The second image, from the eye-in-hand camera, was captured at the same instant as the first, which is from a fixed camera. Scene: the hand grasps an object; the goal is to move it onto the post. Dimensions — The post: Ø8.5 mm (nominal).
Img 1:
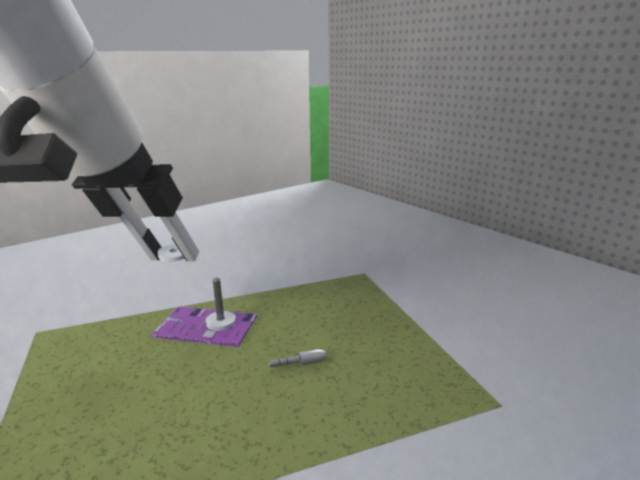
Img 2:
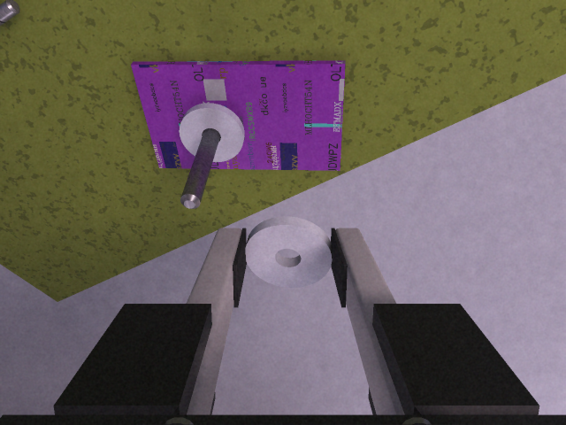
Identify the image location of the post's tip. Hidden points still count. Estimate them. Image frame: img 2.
[189, 204]
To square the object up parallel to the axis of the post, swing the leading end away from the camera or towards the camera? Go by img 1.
towards
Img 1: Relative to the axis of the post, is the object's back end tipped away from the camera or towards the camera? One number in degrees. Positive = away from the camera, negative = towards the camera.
-4.1
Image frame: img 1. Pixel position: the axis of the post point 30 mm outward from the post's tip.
[213, 252]
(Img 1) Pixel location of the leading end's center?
[174, 254]
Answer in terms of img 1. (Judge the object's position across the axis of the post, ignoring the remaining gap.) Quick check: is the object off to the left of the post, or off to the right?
It's off to the left.
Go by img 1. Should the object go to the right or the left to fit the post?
It should go to the right.
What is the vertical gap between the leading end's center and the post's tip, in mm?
24.7 mm
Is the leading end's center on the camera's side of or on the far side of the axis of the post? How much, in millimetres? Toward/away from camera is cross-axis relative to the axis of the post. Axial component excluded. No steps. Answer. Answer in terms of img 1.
far side, 19.9 mm
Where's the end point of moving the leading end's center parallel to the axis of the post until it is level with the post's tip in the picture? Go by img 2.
[293, 204]
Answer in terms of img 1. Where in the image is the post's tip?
[216, 278]
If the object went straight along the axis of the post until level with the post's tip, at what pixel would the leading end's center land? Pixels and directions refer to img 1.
[177, 275]
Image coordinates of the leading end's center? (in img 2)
[289, 248]
